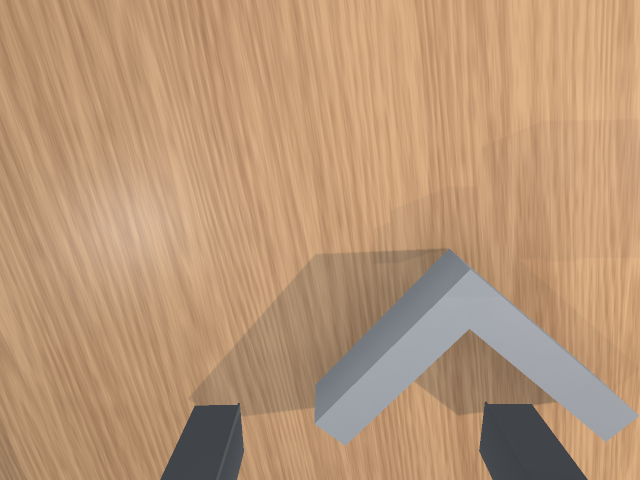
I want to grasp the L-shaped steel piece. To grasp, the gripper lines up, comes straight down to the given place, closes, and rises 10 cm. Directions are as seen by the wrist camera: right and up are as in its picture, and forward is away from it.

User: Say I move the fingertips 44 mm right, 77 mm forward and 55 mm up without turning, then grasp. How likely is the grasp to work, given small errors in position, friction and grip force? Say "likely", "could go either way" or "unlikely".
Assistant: unlikely
